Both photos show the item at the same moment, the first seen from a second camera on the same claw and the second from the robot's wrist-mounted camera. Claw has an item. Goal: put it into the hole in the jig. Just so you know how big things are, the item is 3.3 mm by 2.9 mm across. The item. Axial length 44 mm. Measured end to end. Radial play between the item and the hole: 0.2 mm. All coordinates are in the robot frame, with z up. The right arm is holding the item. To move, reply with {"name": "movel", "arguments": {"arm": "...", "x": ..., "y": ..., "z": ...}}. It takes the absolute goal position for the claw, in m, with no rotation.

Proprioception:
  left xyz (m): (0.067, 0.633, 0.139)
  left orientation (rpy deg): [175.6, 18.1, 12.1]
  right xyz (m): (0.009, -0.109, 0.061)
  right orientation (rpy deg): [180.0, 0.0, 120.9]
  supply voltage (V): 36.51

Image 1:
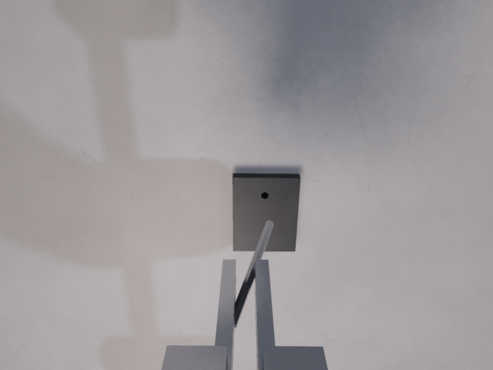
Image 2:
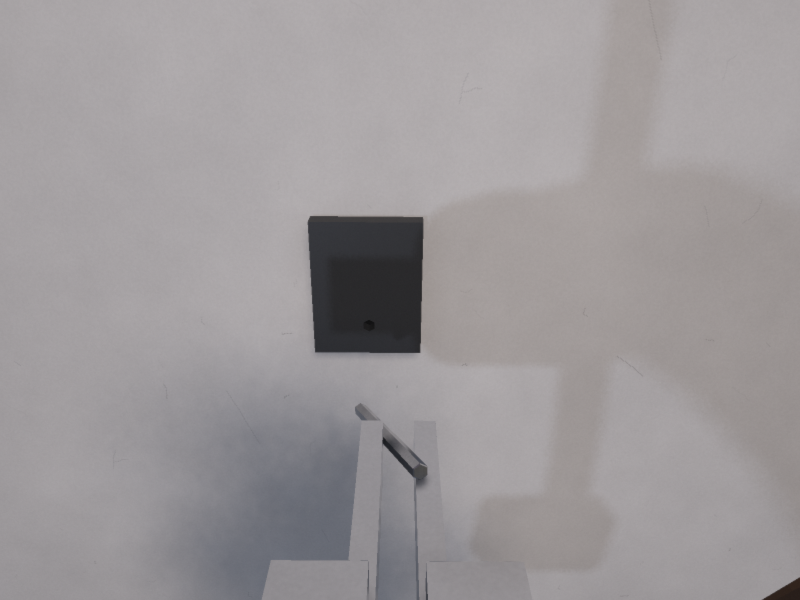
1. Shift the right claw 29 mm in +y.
{"name": "movel", "arguments": {"arm": "right", "x": 0.009, "y": -0.080, "z": 0.061}}
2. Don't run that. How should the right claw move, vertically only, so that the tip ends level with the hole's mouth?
{"name": "movel", "arguments": {"arm": "right", "x": 0.009, "y": -0.109, "z": 0.026}}
